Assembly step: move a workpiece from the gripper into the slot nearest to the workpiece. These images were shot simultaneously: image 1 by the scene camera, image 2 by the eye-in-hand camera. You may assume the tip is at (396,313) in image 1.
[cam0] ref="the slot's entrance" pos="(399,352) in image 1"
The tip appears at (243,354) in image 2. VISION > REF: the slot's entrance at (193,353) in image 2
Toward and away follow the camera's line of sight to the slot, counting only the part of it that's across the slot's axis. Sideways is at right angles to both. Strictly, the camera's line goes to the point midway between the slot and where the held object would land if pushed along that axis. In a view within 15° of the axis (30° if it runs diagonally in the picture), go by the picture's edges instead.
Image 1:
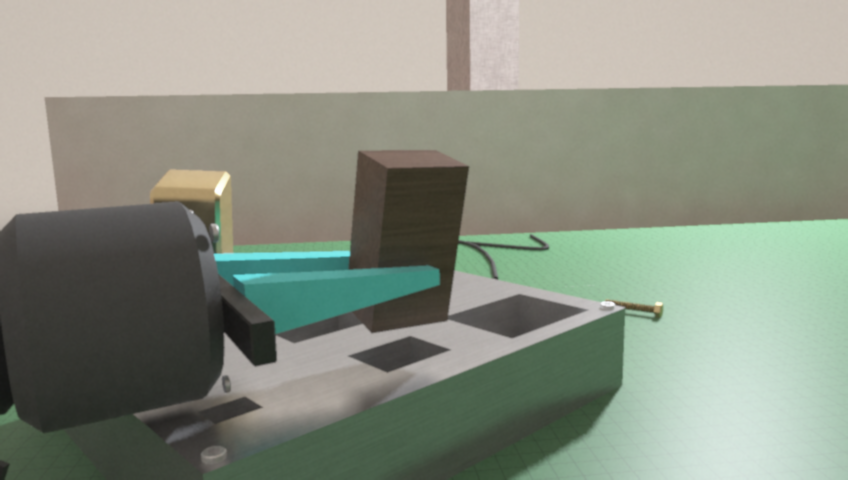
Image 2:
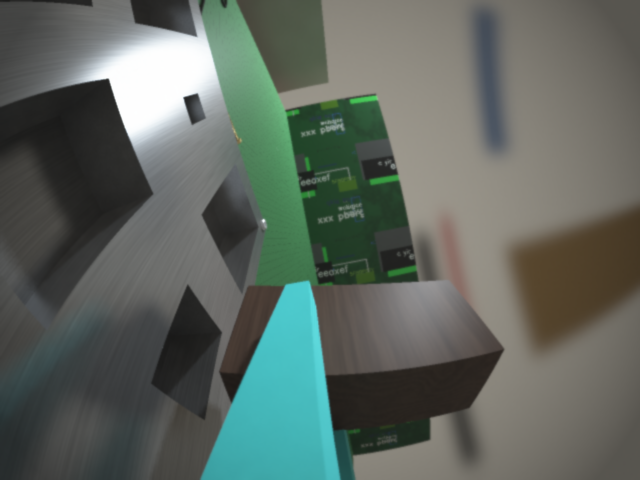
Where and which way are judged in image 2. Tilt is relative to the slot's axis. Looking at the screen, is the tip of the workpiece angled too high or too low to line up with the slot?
Too high
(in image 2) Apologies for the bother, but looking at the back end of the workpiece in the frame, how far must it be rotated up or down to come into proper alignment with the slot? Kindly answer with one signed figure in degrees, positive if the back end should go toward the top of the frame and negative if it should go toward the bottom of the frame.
+7°
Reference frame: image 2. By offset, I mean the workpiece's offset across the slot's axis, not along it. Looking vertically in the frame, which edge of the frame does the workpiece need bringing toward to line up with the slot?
The top edge
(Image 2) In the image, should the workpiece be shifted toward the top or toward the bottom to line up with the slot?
Toward the top
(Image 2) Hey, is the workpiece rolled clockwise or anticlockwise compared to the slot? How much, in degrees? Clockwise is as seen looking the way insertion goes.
Clockwise, 13°
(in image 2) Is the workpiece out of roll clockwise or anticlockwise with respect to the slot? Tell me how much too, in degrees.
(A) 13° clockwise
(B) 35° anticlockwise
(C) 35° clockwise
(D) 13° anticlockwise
A
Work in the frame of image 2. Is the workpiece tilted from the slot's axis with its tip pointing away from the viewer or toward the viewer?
Toward
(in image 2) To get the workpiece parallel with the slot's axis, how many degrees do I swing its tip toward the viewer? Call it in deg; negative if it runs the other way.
-10
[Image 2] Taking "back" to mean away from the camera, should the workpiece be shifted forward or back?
back
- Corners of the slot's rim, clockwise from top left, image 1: (346,355), (410,335), (452,349), (387,372)
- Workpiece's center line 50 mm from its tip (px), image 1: (411,177)
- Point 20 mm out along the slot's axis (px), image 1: (398,299)
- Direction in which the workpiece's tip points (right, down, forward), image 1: [-0.11, 0.93, 0.34]
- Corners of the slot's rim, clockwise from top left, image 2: (187,283), (222,332), (204,420), (150,383)
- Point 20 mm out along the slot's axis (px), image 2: (262,348)
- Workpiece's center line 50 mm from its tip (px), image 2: (441,345)
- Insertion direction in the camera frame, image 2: [-0.98, 0.19, 0.07]
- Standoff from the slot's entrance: 15 mm
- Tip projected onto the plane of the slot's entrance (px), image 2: (192,357)
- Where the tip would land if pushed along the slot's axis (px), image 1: (397,353)
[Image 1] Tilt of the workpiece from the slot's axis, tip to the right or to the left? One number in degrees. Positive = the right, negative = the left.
-7
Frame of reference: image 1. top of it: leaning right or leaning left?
right
